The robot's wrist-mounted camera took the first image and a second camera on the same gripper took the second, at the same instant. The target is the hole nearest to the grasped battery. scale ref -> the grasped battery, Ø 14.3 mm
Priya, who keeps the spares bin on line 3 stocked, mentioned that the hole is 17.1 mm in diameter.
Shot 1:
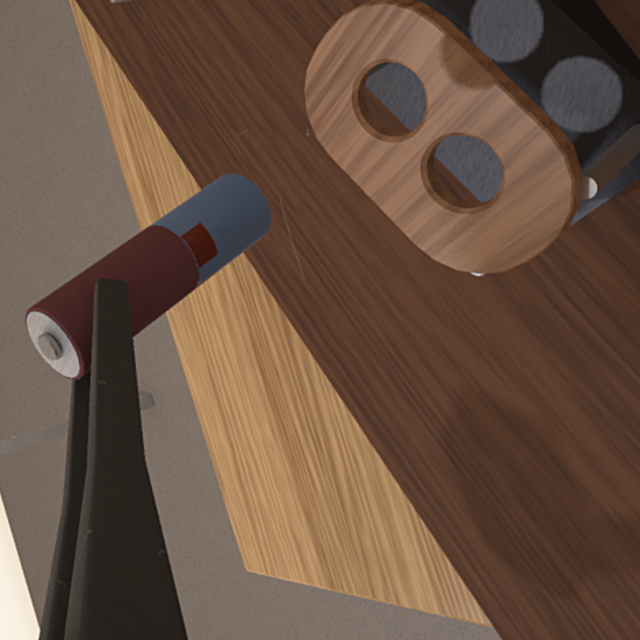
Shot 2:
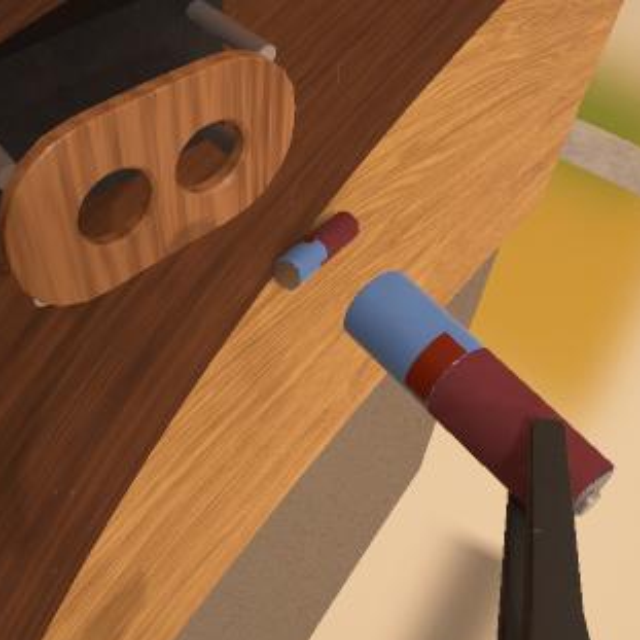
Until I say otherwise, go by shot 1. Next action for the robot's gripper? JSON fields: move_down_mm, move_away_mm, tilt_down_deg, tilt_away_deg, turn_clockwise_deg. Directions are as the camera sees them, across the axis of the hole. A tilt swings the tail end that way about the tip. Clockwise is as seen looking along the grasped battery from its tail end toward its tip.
{"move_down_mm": -1.6, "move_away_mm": -0.4, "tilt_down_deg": -2, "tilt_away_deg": 1, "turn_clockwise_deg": 0}
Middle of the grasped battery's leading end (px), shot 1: x=242, y=206
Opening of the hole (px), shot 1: x=388, y=101
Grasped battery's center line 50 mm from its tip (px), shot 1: x=52, y=344
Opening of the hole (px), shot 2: x=212, y=159
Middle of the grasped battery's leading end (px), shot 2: x=374, y=302
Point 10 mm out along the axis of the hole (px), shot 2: x=240, y=183
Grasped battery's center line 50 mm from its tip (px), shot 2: x=584, y=500
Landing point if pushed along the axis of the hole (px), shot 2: x=206, y=159
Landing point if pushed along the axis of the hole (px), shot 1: x=390, y=109
